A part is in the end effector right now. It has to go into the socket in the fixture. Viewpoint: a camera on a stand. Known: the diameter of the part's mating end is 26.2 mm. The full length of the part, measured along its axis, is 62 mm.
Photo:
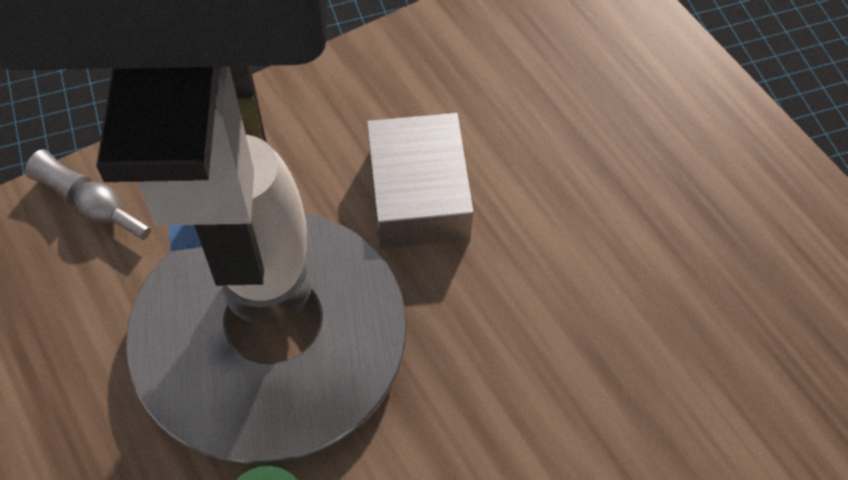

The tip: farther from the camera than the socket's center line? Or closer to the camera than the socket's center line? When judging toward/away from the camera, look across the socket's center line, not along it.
Farther
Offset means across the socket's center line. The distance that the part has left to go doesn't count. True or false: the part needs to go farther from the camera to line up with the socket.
False
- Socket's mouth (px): (273, 318)
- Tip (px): (268, 286)
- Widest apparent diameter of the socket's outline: 95 px
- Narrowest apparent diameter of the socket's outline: 83 px
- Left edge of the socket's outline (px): (226, 331)
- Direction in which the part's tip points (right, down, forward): [0.00, 0.51, 0.86]
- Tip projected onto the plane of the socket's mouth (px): (268, 288)
